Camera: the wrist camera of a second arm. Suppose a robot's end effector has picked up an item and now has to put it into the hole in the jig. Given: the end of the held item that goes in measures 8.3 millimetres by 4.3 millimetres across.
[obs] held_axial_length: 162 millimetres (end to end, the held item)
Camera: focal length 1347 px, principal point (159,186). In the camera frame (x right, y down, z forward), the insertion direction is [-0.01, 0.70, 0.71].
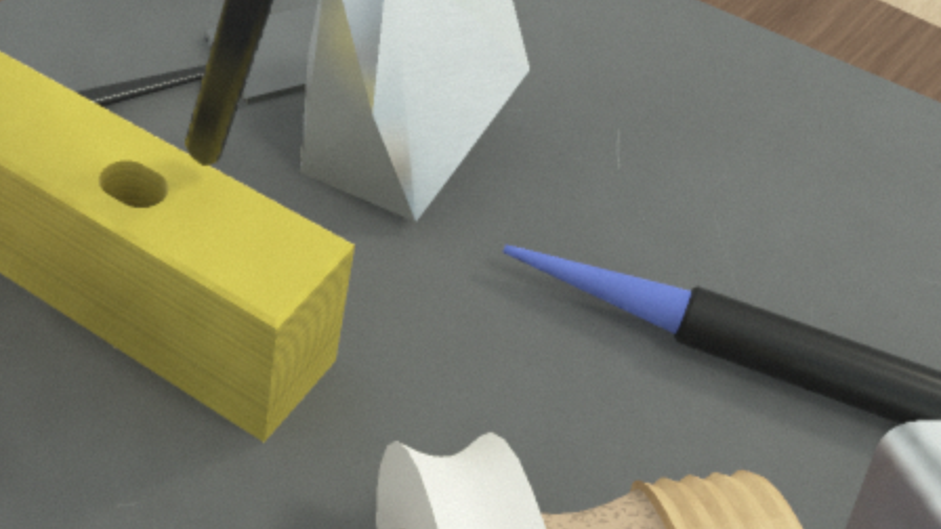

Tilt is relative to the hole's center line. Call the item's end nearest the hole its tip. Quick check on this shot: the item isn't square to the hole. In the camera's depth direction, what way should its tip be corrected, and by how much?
Toward the camera, 20°
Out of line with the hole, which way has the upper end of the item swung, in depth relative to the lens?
Toward the lens
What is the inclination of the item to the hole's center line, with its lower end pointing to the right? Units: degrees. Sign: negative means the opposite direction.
-6
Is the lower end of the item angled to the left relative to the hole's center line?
yes
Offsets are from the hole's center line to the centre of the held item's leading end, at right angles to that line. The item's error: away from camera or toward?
Away from the camera.
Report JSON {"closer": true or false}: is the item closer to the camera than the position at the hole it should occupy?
{"closer": false}
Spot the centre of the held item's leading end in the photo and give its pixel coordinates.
(200,157)
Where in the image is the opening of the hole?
(133,183)
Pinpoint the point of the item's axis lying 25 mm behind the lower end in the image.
(218,99)
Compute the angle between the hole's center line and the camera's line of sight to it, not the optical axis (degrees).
45
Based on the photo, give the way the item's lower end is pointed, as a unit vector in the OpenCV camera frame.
[-0.11, 0.42, 0.90]
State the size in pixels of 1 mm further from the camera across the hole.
3.4
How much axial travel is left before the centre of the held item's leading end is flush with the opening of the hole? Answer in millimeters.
5 mm
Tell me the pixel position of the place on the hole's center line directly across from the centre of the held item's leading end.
(133,165)
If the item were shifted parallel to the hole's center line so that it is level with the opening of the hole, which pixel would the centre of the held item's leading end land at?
(199,175)
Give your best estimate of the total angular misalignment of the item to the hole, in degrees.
21
